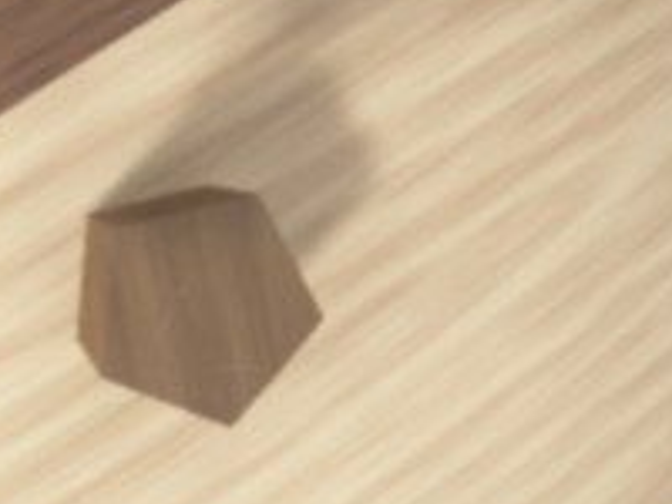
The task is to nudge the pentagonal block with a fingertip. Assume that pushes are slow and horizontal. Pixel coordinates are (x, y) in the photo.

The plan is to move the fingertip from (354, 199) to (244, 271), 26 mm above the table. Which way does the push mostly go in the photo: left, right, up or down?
left

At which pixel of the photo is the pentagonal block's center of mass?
(185, 295)

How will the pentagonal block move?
It slides along with almost no turn.
